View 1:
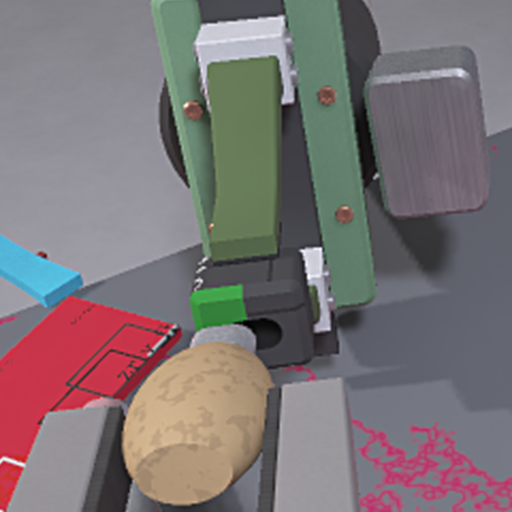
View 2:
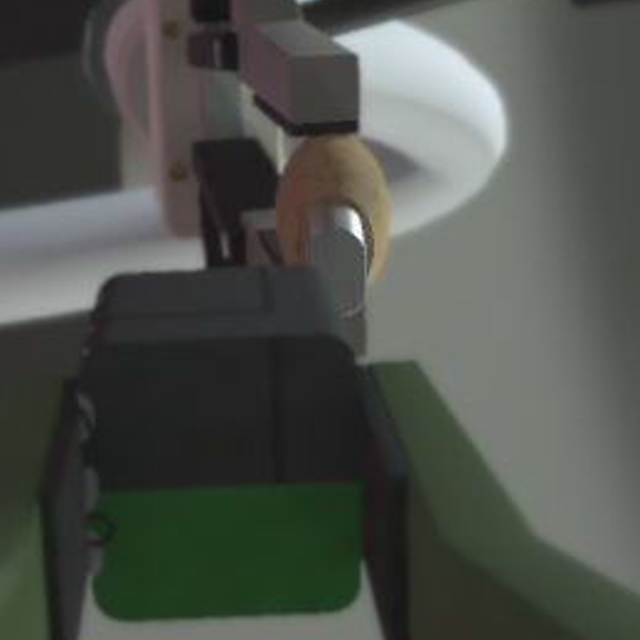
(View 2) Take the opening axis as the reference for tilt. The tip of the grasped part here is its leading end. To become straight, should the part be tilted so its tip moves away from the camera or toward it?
It should be tilted so its tip moves away from the camera.
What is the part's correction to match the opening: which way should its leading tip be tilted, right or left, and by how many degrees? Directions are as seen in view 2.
Right, 6 degrees
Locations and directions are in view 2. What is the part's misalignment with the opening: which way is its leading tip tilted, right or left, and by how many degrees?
Left, 6 degrees
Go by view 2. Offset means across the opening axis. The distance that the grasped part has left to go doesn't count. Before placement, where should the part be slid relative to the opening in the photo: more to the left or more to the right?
It should be slid more to the left.
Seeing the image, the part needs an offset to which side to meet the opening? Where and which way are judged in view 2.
The left
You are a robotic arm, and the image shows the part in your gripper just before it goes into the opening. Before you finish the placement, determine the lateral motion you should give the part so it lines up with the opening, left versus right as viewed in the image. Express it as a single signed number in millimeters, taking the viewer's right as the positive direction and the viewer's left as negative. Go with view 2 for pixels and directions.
-14.0 mm
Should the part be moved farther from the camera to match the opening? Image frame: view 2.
No
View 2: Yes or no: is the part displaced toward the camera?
No
